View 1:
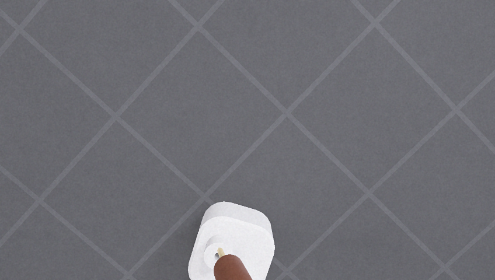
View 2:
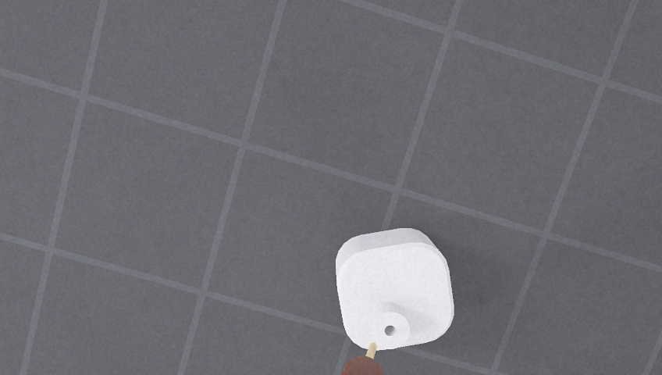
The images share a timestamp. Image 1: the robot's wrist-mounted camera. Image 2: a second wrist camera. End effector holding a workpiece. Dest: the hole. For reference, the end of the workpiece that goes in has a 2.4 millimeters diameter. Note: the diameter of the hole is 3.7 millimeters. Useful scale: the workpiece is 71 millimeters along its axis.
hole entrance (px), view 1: [218, 256]
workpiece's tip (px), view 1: [218, 247]
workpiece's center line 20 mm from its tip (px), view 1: [226, 264]
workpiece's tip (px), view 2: [374, 342]
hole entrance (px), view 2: [390, 330]
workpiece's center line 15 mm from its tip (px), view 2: [368, 361]
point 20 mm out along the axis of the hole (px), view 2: [399, 363]
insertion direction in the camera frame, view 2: [-0.01, -0.15, 0.99]
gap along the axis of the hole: 4 mm
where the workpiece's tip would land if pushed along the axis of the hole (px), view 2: [373, 337]
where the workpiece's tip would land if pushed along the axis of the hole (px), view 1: [219, 244]

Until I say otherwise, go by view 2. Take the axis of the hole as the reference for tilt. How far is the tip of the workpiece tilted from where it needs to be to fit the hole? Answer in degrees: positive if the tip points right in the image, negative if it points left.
+11°

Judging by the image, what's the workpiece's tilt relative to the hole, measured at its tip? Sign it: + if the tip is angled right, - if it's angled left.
11°

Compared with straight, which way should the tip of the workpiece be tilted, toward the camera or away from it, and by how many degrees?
Toward the camera, 10°

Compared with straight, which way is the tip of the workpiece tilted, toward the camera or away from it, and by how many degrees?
Away from the camera, 10°

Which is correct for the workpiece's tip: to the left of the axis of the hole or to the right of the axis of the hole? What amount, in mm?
6 mm left

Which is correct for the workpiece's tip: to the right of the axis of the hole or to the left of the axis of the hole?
left
